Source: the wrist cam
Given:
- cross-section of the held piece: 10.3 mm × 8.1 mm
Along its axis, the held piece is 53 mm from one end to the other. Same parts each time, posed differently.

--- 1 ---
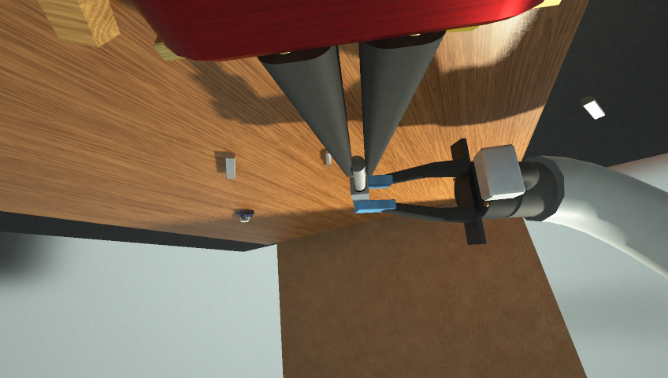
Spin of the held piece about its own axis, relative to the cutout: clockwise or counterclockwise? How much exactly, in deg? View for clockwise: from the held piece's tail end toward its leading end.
0°

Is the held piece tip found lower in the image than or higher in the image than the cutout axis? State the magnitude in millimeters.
0.0 mm
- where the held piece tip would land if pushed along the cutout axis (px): (359, 185)

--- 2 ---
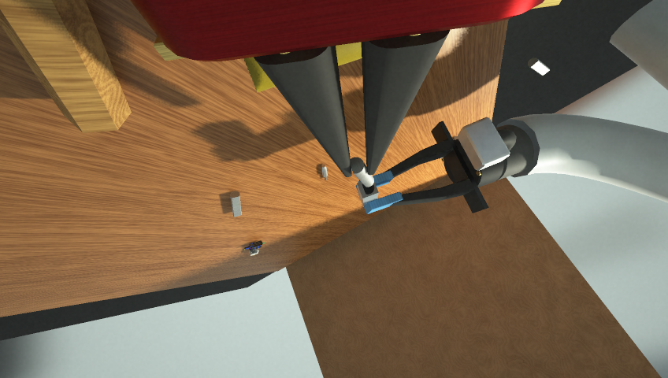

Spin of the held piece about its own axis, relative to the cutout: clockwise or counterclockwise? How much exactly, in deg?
2° clockwise

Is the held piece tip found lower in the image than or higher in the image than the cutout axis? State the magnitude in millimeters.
0.5 mm higher
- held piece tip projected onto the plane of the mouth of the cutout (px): (367, 187)

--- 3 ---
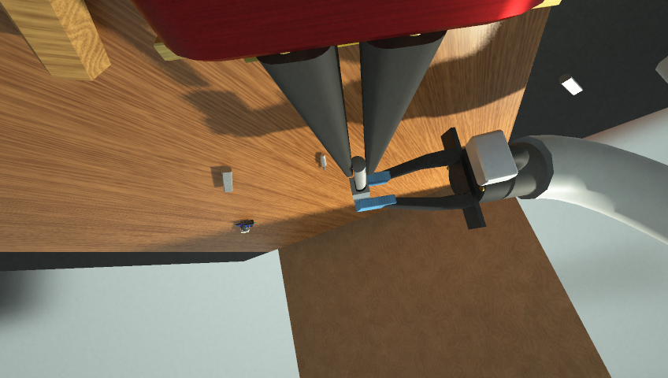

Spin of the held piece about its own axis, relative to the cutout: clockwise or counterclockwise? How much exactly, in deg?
0°

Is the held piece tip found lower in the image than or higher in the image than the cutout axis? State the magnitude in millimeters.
0.4 mm lower
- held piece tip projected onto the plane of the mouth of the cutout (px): (359, 185)

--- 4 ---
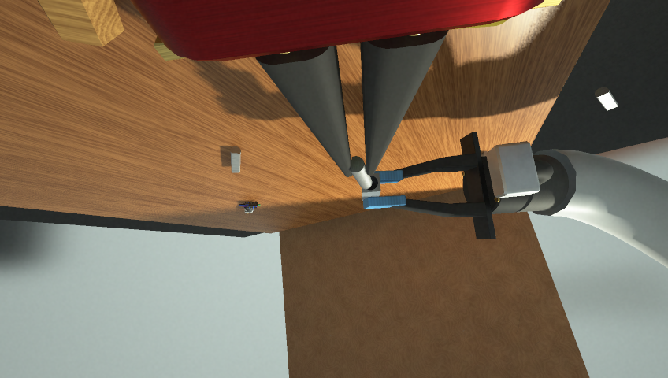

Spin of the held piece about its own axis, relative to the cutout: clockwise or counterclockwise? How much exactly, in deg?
13° clockwise

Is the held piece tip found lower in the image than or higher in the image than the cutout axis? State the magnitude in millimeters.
0.0 mm
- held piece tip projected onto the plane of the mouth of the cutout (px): (365, 182)

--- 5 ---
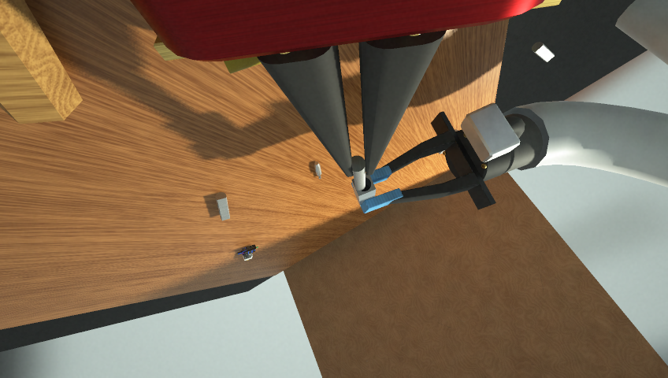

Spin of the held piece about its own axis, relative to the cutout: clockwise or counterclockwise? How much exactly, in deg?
18° clockwise

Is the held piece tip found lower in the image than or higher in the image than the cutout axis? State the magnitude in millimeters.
0.0 mm
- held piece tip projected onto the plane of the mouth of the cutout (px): (359, 184)

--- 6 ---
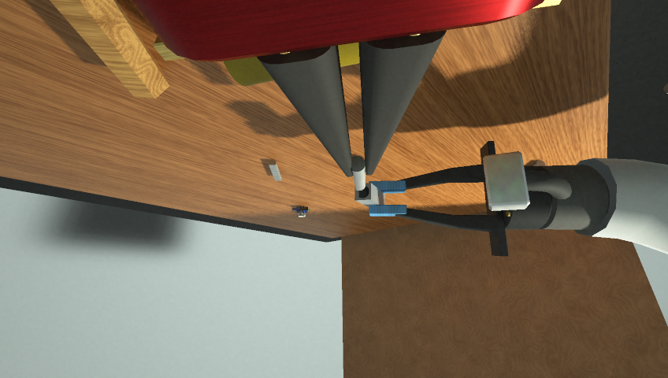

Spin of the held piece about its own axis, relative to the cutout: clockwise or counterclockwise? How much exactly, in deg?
4° counterclockwise

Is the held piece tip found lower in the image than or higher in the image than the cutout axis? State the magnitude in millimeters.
1.2 mm higher
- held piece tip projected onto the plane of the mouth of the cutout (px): (367, 189)
